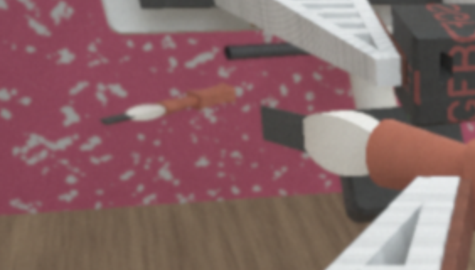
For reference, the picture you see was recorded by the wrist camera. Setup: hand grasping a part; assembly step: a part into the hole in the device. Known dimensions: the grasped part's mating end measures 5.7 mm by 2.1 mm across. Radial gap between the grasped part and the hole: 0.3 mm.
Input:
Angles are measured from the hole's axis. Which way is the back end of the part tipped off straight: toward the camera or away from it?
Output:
The back end is tipped toward the camera.
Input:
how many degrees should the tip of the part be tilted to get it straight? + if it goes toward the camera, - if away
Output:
+3°
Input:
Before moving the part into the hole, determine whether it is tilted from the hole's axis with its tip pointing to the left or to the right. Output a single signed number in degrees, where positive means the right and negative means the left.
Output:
-29
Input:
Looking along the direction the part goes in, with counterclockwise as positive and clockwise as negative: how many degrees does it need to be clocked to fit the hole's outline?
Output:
8°
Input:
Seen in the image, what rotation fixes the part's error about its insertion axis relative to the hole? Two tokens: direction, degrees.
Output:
anticlockwise 8
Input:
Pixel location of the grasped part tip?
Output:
[267, 121]
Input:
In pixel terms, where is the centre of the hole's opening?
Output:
[446, 67]
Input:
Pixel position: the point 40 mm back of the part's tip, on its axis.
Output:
[435, 166]
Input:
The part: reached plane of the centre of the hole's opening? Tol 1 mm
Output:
no
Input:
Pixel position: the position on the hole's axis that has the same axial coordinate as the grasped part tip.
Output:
[459, 84]
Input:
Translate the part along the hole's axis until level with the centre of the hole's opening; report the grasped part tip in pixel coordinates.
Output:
[263, 101]
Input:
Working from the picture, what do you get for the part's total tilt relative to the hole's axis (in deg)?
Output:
29°
